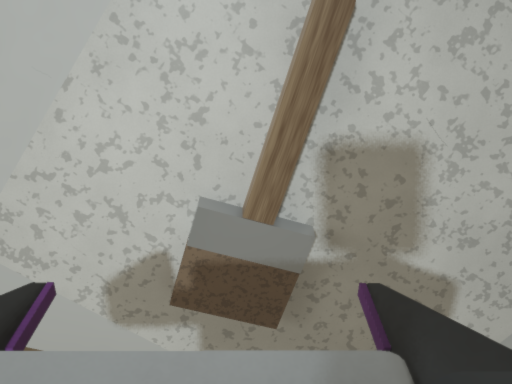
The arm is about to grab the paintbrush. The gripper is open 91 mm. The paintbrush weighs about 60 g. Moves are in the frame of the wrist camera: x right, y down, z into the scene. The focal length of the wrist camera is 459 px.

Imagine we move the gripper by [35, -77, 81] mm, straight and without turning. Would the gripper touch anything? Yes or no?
No

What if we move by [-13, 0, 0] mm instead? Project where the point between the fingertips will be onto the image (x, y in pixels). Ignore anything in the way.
[166, 287]

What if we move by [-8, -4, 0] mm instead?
[182, 273]

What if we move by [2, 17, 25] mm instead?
[222, 322]

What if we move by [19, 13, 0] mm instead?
[271, 330]

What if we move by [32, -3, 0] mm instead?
[315, 277]

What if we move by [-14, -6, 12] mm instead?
[169, 261]

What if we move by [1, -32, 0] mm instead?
[210, 181]
